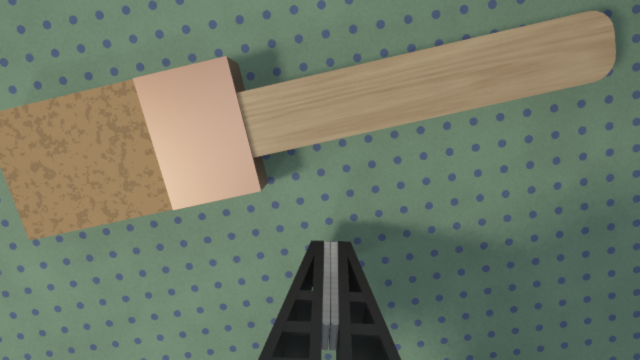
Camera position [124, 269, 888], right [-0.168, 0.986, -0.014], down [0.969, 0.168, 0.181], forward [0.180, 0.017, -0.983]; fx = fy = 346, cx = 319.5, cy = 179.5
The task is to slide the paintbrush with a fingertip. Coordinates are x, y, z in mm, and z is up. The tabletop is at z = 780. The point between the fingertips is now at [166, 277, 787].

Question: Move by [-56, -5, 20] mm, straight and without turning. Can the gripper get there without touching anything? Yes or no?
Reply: Yes
